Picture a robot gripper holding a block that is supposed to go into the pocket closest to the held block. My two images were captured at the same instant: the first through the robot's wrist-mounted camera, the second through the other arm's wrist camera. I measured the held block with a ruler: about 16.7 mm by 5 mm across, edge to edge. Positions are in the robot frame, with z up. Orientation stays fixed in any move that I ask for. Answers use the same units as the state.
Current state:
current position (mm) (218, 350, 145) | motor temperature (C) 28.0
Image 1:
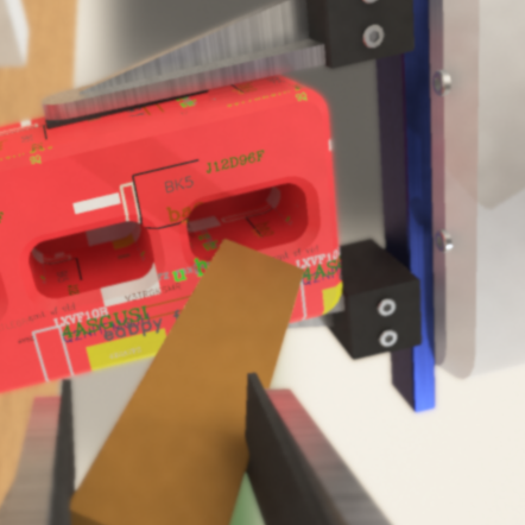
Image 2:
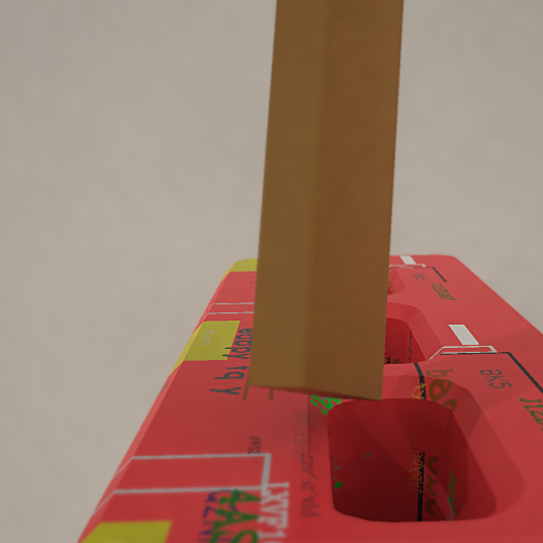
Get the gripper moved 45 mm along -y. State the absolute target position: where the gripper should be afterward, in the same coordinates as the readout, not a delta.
(218, 305, 145)
